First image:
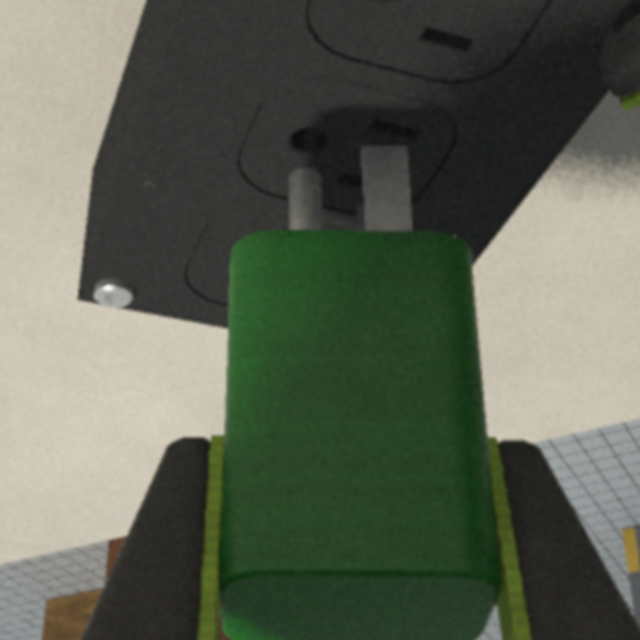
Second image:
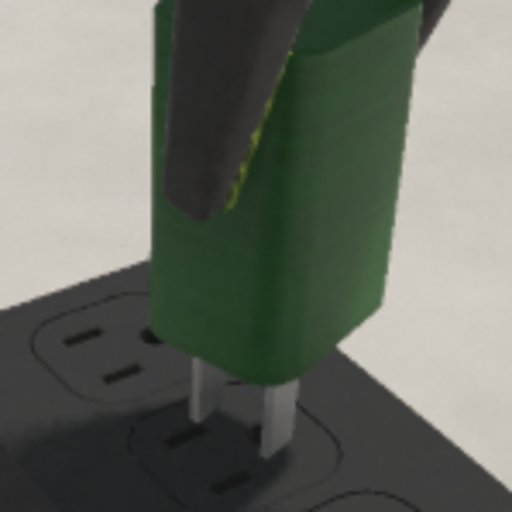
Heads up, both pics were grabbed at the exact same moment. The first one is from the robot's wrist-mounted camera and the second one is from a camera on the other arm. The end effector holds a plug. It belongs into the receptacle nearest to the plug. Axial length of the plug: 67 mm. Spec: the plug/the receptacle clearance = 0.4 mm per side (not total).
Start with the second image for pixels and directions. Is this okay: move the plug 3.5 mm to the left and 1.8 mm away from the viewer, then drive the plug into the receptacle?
Not yet. Turn the plug 18.0° clockwise, as seen from its back end. Then make that move, and guide it straight in.
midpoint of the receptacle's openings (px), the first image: (345, 150)
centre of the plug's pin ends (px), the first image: (345, 176)
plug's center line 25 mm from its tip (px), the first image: (349, 319)
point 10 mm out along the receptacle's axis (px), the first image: (346, 202)
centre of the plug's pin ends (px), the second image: (260, 413)
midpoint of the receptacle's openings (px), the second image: (235, 445)
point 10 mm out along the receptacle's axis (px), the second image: (239, 396)
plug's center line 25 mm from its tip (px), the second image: (272, 276)
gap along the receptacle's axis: 8.4 mm
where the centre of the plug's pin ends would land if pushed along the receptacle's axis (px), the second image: (256, 455)
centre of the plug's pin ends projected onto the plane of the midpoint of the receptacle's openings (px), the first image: (344, 133)
